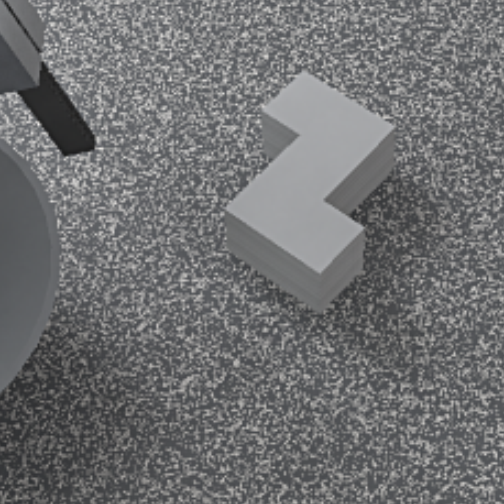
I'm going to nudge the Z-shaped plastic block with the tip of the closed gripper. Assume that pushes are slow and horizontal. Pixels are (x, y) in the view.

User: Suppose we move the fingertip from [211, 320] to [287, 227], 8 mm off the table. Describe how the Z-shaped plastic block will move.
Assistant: It slides along with almost no turn.
